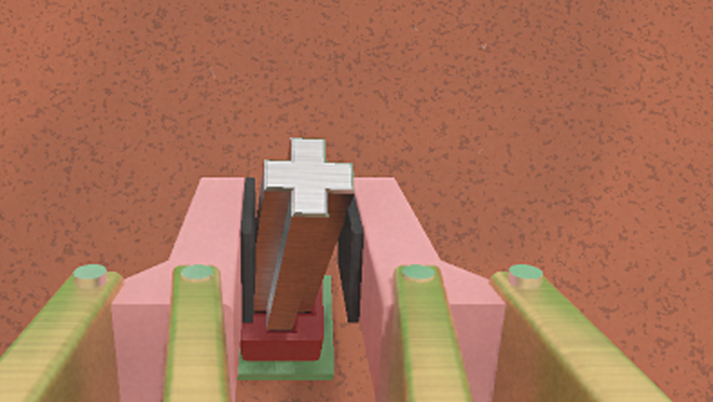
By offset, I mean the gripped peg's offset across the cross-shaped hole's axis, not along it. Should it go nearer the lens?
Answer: No
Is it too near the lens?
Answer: Yes
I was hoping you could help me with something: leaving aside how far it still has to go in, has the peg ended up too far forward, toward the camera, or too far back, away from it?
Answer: forward
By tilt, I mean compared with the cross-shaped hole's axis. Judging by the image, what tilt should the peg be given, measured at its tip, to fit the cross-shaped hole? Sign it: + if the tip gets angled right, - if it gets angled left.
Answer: 4.5°
